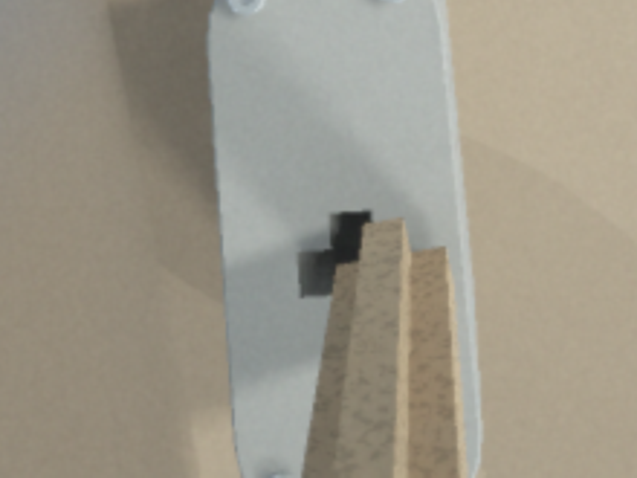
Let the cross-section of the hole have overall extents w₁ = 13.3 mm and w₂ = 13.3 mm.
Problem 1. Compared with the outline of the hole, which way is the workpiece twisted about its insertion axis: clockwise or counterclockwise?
It's twisted counterclockwise.

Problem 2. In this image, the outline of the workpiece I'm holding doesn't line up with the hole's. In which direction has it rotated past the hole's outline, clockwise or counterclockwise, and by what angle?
Counterclockwise, 6°.

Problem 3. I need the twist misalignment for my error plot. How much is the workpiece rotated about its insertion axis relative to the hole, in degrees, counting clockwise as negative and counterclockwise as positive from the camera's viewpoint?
6°

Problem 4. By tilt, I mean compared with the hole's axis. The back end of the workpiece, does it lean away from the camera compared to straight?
Yes

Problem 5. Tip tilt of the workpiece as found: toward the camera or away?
As found, the tip is tilted 7° toward the camera.

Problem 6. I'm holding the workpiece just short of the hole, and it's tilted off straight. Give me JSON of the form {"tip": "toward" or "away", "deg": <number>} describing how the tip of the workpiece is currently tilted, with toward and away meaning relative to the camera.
{"tip": "toward", "deg": 7}

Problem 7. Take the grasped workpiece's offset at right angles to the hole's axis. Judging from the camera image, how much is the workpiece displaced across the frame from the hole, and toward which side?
4.6 mm toward the right

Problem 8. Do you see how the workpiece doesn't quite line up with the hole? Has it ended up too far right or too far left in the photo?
It's ended up too far right.

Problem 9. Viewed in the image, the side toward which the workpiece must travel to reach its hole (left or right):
Left

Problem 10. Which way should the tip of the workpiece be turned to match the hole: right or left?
Right

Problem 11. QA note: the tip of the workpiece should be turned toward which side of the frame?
Right

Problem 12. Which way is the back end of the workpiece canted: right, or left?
It's canted right.

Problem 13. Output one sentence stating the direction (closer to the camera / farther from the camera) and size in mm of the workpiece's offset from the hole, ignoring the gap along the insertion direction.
The workpiece is 1.4 mm closer to the camera.

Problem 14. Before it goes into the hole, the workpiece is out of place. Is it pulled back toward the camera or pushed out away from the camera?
Pulled back
